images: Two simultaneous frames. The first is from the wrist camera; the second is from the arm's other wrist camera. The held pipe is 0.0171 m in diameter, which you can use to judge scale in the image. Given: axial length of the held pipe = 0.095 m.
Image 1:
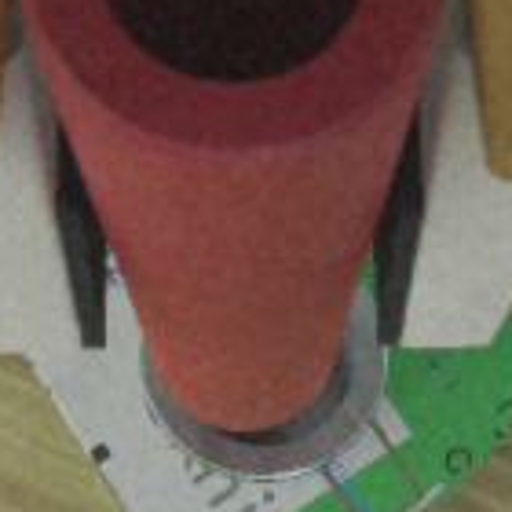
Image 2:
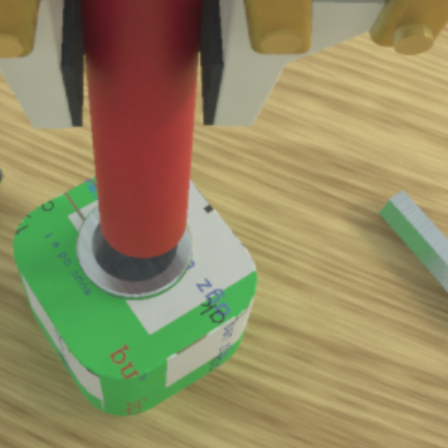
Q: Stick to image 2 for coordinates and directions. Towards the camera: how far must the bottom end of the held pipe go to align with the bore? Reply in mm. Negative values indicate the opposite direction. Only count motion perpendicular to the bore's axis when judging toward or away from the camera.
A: 0.2

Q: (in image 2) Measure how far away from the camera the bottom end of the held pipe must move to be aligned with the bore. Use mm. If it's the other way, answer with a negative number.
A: -0.2

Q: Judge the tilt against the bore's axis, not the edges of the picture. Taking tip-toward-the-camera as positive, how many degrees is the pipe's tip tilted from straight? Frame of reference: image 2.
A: 2 degrees

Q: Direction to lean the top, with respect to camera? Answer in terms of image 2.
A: Toward the camera.

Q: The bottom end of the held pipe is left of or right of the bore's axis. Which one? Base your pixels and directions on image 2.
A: right
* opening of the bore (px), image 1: x=263, y=355
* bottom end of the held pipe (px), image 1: x=244, y=338
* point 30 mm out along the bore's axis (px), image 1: x=267, y=283
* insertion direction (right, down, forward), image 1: [-0.01, 0.19, 0.98]
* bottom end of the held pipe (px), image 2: x=143, y=220
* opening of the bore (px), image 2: x=134, y=242
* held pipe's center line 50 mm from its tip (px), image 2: x=141, y=38
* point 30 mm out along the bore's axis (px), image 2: x=131, y=162
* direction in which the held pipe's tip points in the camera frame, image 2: [0.00, 0.62, 0.79]
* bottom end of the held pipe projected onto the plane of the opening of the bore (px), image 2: x=143, y=241
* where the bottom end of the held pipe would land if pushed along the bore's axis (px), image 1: x=244, y=357
